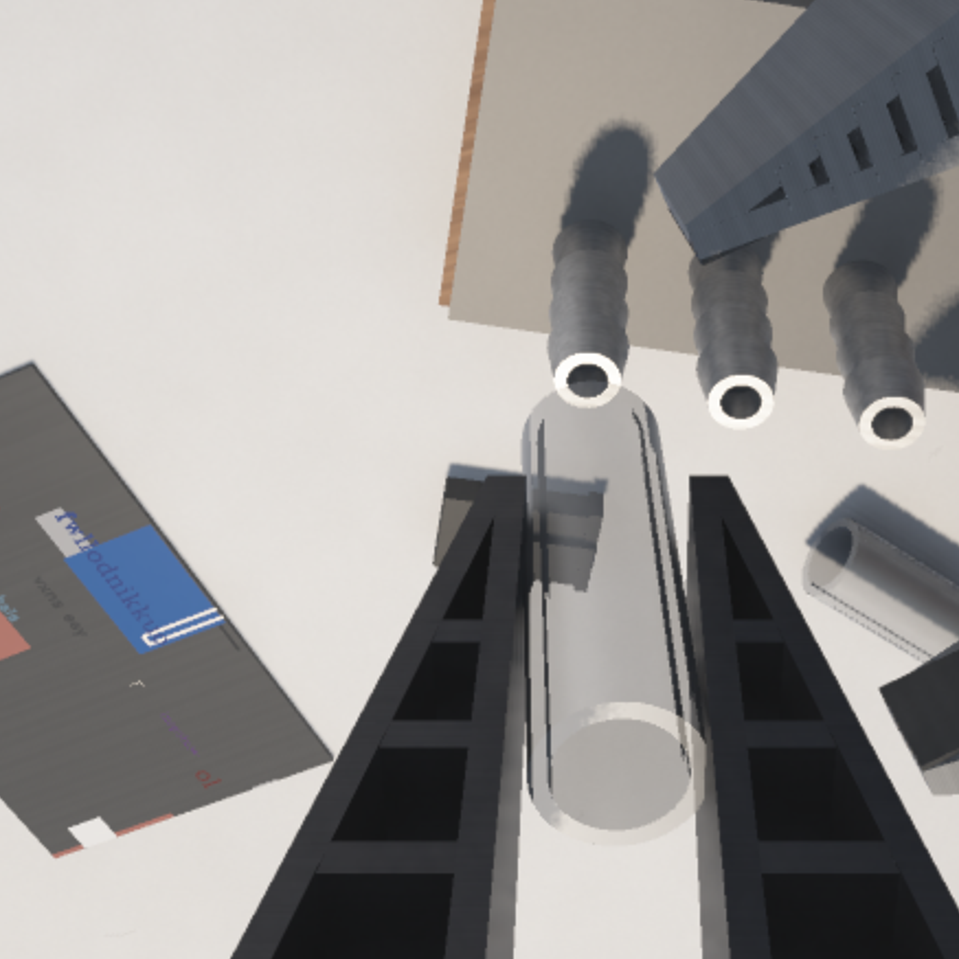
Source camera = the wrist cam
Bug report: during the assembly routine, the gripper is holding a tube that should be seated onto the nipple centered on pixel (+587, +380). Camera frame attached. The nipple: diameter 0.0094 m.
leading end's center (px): (590, 439)
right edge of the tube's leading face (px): (659, 438)
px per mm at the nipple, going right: 9.0
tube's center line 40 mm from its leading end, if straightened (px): (585, 783)
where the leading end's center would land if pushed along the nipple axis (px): (593, 275)
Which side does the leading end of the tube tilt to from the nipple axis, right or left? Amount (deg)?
left, 3°
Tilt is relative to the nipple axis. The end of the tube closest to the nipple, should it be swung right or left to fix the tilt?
It should be swung right.
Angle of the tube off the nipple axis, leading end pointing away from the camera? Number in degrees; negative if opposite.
5
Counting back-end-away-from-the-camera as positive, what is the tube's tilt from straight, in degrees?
-5 degrees
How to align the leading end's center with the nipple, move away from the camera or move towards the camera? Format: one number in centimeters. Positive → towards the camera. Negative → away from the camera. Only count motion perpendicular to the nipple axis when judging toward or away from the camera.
-1.36
